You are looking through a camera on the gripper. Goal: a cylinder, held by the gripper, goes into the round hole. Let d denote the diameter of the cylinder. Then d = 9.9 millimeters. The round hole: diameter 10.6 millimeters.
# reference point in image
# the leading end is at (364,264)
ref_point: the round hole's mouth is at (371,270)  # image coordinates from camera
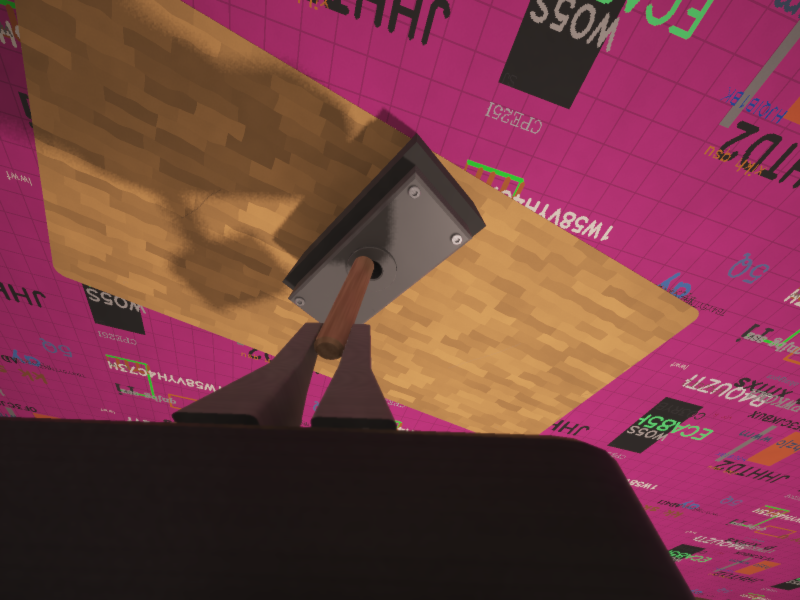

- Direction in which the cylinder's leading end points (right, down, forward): [0.09, -0.54, 0.83]
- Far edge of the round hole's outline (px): (368,279)
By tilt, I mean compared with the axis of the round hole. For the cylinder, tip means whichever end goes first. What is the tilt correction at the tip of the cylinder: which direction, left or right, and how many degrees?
Left, 2°
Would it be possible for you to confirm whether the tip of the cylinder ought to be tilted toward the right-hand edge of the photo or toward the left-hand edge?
It ought to be tilted toward the left-hand edge.
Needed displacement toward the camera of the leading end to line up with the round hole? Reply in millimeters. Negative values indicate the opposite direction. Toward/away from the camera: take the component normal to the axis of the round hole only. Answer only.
-3.4
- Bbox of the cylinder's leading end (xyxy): [356, 257, 371, 271]
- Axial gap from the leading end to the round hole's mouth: 2.2 mm
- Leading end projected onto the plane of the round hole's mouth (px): (365,262)
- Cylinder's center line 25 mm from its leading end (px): (353,291)
